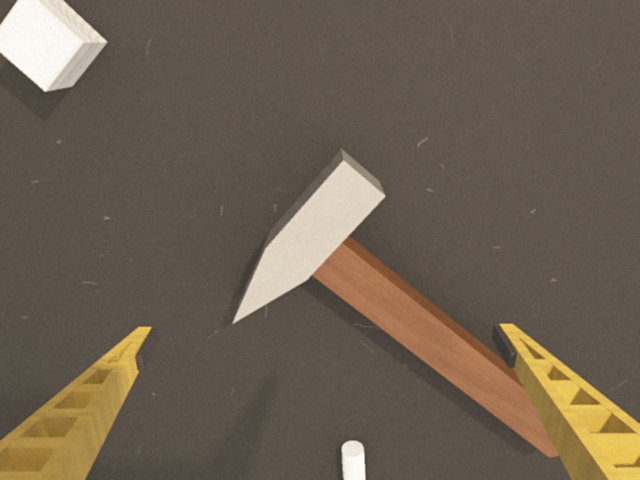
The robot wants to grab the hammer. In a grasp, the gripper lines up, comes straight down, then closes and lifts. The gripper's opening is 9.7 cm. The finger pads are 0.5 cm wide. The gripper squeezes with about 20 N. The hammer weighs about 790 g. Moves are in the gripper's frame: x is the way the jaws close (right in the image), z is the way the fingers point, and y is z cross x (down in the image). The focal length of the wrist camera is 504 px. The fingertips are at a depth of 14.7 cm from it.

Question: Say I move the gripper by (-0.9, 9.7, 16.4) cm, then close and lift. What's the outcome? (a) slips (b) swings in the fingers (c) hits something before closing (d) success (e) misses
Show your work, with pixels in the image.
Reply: Open fingertips: (239, 325) and (384, 324)
Their height above the table: 0.8 cm
Way in: a finger hits the hammer at (389, 332).
Answer: c
